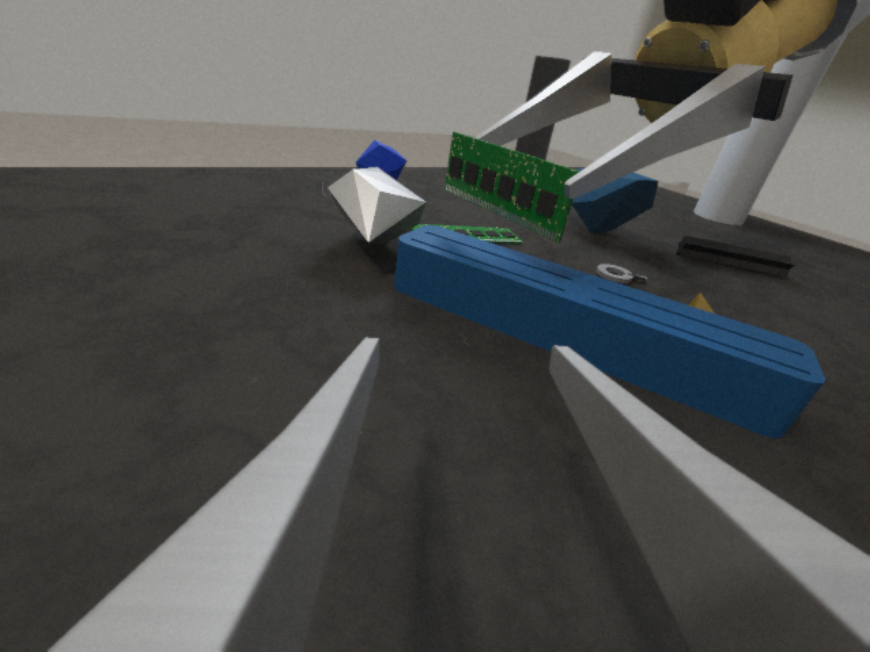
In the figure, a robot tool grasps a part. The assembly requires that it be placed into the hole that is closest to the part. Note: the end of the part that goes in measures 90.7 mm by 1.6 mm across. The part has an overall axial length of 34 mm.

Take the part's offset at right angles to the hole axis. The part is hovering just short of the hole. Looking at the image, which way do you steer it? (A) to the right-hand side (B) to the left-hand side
A
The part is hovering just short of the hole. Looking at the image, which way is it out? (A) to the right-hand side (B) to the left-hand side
B
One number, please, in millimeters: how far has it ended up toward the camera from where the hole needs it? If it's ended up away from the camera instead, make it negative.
-4 mm
